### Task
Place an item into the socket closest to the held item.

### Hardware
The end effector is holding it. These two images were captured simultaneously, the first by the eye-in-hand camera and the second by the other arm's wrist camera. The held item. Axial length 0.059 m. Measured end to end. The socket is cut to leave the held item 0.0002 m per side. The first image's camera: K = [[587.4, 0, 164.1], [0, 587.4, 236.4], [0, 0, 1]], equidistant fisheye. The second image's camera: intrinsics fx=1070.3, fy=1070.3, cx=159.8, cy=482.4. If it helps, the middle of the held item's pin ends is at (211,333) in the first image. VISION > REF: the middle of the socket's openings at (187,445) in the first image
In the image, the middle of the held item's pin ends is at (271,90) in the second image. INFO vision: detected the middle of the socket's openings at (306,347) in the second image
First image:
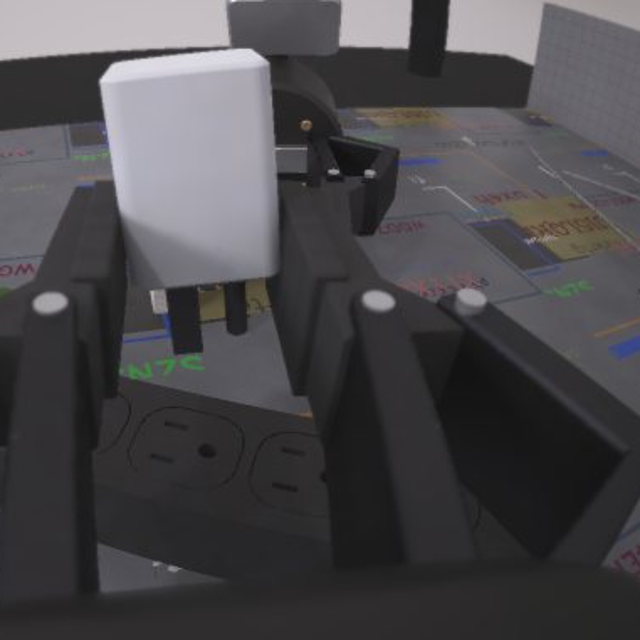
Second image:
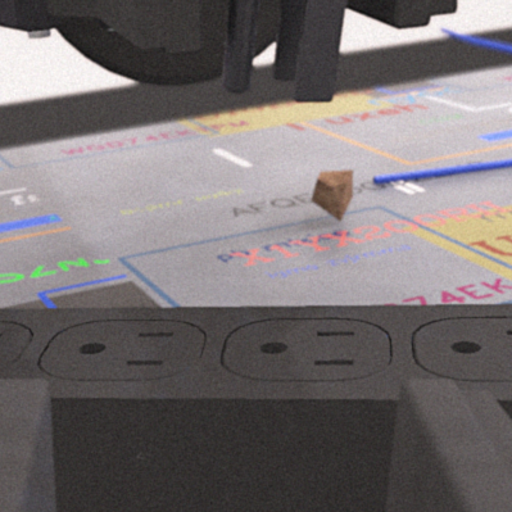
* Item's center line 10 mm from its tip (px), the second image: (278,25)
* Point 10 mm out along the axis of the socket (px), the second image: (305,295)
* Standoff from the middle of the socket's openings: 44 mm
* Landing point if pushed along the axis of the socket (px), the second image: (275,340)
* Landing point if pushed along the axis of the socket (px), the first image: (203,459)
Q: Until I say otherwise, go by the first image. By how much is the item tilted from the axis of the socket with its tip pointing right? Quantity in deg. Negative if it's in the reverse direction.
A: 7
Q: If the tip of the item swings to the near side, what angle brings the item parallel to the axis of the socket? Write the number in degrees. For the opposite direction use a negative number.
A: -5
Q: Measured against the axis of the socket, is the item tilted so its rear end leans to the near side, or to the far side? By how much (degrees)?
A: Far side, 5 degrees
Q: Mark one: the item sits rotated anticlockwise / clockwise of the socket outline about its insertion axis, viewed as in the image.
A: anticlockwise
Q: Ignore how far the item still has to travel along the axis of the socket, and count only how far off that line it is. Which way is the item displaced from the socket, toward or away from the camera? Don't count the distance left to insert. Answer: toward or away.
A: toward
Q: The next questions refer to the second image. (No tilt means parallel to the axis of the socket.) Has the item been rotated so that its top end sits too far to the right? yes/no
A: yes
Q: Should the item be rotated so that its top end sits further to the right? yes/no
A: no
